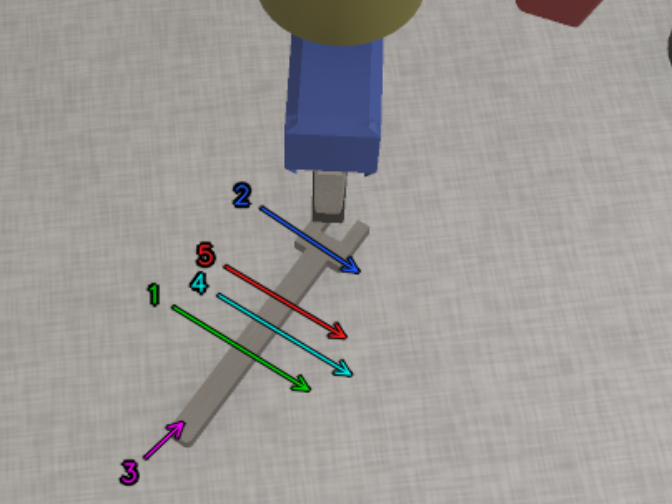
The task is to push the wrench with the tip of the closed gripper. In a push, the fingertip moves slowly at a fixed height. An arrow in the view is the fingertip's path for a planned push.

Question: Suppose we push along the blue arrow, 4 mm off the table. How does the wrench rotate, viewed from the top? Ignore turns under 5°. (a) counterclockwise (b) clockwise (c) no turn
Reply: b

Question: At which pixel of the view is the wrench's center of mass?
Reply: [274, 313]

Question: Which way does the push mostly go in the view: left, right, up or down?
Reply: right

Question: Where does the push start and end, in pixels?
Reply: From [261, 208] to [357, 271]
